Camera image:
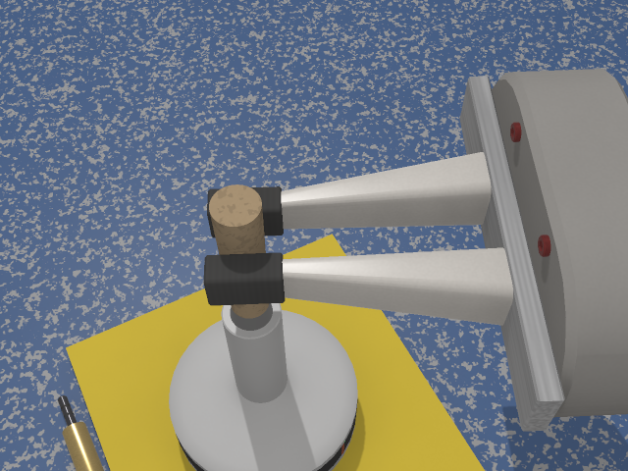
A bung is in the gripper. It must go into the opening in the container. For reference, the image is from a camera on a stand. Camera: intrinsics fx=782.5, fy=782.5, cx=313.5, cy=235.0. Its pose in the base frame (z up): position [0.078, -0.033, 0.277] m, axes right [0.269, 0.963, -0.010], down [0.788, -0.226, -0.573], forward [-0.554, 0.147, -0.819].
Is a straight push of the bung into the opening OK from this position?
Yes. It's lined up and straight, so guide it straight in.
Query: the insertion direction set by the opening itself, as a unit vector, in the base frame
[0.00, 0.00, -1.00]
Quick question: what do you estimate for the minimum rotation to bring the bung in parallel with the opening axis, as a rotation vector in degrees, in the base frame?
[0, 0, 0]
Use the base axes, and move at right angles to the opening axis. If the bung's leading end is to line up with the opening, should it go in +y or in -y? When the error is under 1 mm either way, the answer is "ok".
ok
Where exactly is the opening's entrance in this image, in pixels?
(251, 311)
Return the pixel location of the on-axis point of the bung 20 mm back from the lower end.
(244, 263)
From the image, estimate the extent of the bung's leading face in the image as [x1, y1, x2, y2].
[230, 284, 269, 318]
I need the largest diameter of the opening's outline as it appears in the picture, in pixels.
43
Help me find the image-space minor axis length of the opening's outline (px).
37
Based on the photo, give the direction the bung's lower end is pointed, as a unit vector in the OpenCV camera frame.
[0.01, 0.58, 0.82]
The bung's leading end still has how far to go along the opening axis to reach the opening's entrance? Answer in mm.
5.5 mm
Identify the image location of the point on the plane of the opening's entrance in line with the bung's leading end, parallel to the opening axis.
(251, 311)
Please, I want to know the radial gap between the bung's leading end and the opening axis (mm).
0.2
